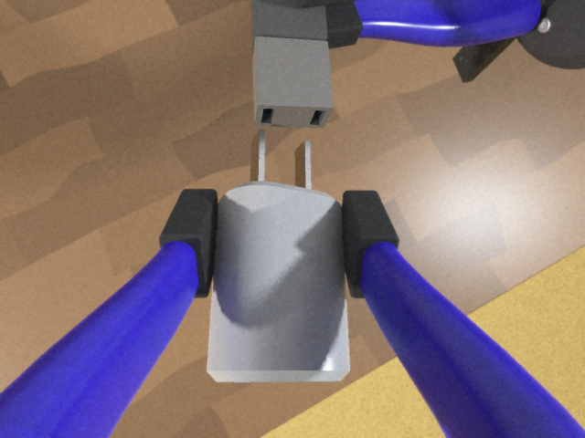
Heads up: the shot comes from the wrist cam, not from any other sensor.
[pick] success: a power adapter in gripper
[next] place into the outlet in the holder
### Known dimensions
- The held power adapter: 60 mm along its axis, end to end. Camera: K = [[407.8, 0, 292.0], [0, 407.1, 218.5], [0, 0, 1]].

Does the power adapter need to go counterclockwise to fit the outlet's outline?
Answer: Yes
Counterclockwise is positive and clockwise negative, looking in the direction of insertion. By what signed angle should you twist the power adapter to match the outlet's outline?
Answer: +15°
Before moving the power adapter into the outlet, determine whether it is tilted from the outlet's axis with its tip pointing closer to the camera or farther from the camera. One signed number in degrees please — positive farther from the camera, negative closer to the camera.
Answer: 7
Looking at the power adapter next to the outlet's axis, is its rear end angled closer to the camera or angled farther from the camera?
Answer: Closer
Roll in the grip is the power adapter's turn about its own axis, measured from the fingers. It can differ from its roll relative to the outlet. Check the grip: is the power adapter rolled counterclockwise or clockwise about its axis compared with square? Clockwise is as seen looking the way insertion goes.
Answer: Clockwise
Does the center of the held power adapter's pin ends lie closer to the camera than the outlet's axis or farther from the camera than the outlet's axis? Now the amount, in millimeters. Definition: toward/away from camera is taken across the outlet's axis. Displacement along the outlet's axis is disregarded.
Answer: 7 mm farther
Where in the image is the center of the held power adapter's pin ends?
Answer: [280, 139]
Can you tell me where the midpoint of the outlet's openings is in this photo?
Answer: [292, 117]
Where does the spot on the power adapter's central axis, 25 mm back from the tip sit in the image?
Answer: [280, 228]
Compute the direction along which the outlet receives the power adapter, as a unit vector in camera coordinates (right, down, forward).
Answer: [-0.05, -0.97, 0.24]
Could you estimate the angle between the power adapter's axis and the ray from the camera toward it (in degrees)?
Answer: 58
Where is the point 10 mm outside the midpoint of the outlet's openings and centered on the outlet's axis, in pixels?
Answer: [294, 154]
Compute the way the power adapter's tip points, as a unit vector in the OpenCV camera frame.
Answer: [0.00, -0.93, 0.36]
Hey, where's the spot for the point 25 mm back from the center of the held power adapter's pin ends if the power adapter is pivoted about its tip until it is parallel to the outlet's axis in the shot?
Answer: [285, 231]
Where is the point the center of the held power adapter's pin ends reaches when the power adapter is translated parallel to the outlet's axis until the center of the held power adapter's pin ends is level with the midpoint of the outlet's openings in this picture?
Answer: [280, 130]
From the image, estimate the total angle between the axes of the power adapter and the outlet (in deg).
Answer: 8
